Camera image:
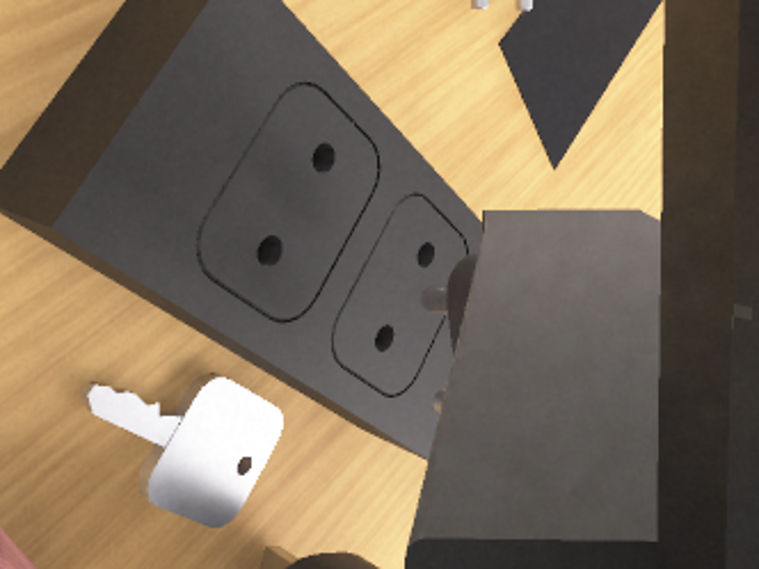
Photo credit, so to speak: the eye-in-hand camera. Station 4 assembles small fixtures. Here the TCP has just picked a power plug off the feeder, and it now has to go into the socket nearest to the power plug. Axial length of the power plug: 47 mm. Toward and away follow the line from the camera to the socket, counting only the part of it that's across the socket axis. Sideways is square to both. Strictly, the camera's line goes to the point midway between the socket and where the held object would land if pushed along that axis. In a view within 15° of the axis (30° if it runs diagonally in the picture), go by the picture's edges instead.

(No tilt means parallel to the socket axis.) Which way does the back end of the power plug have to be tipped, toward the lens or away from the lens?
Away from the lens

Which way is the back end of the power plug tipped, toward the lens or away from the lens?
Toward the lens

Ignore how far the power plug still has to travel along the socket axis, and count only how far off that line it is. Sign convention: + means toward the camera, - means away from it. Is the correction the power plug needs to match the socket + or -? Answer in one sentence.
The correction is -.

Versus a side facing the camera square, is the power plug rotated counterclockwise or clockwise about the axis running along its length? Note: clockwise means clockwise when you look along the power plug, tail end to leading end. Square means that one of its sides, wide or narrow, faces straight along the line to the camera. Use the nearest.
Counterclockwise

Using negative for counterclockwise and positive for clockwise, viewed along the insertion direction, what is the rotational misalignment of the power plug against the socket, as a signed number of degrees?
-40°

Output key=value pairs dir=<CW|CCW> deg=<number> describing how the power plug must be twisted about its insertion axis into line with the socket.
dir=CW deg=40
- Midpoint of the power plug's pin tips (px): (435, 349)
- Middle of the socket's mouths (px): (405, 295)
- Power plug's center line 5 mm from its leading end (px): (449, 353)
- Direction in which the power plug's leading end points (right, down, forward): [-0.51, 0.06, 0.86]

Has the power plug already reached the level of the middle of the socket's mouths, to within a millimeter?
No
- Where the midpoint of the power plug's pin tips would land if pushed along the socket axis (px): (378, 328)
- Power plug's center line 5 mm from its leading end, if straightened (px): (456, 356)
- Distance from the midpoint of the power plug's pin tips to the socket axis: 9 mm
